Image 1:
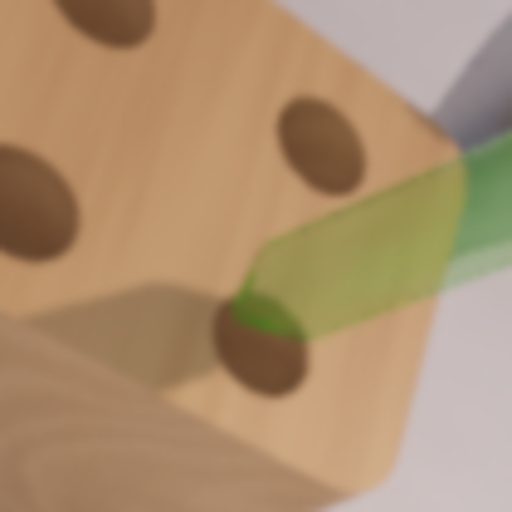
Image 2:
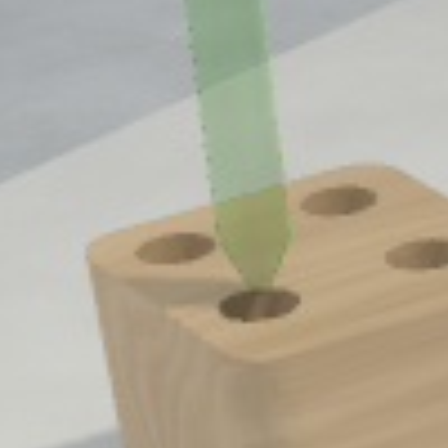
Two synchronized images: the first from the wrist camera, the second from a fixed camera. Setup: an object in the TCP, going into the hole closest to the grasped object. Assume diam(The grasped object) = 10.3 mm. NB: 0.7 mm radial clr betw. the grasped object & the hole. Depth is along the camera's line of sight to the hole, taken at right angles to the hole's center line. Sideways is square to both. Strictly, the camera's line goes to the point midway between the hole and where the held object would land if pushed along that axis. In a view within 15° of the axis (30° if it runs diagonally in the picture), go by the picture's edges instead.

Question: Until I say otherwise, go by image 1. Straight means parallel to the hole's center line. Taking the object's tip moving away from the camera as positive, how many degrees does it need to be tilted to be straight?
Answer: 2.9°
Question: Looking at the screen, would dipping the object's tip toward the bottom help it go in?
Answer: Yes
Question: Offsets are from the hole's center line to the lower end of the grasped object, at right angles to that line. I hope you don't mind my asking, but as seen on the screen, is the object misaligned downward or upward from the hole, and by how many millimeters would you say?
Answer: Upward, 4 mm
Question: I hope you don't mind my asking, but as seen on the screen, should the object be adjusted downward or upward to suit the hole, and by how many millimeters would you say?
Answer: Downward, 4 mm
